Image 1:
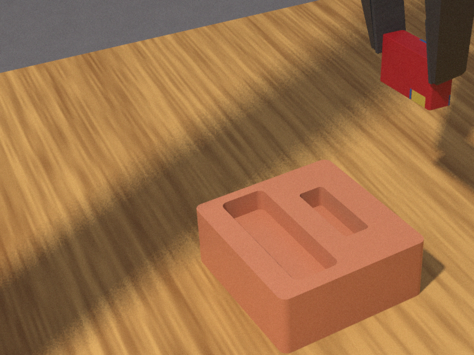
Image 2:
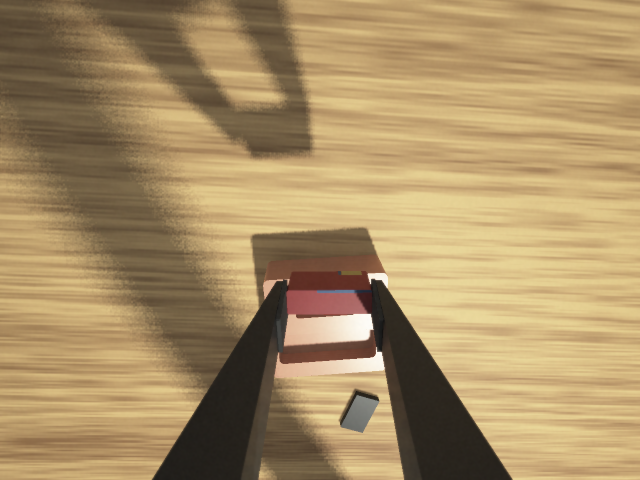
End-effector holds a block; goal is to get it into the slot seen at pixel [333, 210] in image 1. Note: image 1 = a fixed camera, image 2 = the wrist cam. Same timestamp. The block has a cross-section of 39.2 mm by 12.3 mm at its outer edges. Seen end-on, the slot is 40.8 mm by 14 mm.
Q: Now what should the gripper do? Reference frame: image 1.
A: Swing the block's rear end 5° towards the camera, pivoting on its leading end. Twist it 2° counterclockwise, as seen from its rear end. Move the block 36.2 mm left and 26.2 mm towards the camera. Then push it straight in.
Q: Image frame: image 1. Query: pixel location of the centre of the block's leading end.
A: (413, 92)
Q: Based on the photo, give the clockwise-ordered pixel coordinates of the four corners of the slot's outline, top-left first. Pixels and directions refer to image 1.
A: (298, 194), (321, 185), (369, 227), (345, 237)
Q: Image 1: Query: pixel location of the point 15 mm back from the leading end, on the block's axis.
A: (416, 63)
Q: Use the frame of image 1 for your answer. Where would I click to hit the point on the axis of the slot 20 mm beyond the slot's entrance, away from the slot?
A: (333, 176)
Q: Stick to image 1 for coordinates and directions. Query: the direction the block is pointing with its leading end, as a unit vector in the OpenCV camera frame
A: [0.02, 0.87, 0.49]
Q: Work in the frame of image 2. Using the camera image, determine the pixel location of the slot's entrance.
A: (325, 307)
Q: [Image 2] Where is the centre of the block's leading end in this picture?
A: (329, 282)
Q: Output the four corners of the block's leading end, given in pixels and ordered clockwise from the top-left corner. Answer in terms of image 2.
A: (290, 271), (367, 270), (366, 293), (291, 293)
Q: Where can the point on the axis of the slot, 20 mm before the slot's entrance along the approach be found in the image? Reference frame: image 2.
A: (327, 323)
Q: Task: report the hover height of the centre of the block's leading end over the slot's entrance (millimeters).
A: 51.7
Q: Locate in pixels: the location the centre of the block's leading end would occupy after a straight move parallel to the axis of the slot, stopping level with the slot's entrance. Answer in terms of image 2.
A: (323, 246)
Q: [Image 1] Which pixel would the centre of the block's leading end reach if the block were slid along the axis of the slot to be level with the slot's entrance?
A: (408, 182)
